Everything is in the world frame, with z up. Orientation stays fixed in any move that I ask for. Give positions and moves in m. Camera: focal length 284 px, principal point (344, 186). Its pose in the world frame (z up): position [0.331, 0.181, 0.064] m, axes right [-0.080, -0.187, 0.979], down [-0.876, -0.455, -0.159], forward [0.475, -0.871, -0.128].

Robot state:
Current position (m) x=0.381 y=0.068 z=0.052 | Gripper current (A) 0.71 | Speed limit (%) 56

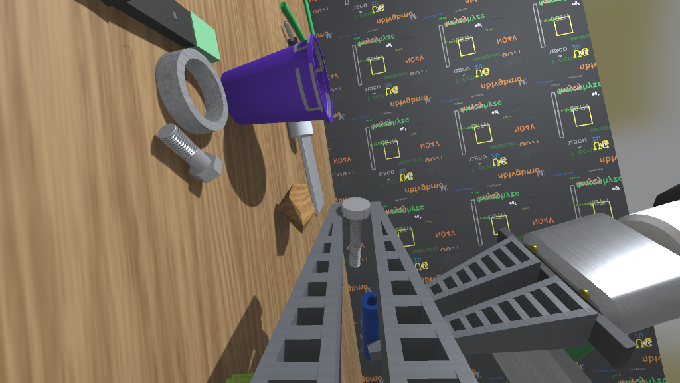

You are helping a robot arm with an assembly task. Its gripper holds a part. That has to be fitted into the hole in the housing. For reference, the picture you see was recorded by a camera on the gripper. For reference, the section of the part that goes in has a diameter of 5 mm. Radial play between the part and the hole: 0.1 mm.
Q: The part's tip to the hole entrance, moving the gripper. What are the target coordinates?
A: x=0.367 y=0.045 z=0.055
